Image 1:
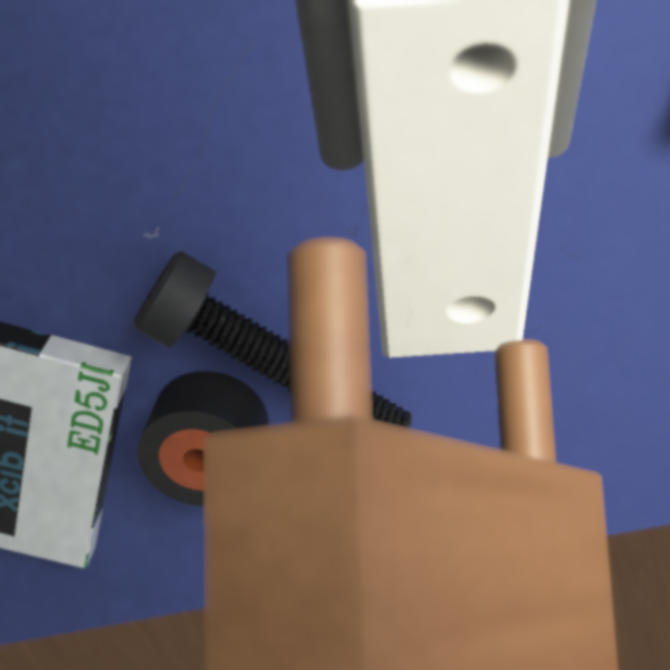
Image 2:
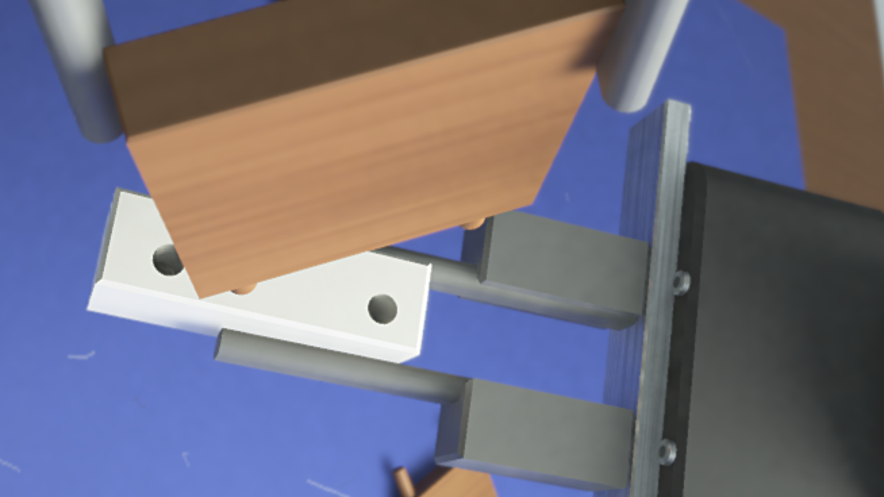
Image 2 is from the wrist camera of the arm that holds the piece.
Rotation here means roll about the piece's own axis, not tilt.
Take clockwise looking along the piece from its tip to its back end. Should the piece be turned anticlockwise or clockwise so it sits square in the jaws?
Anticlockwise
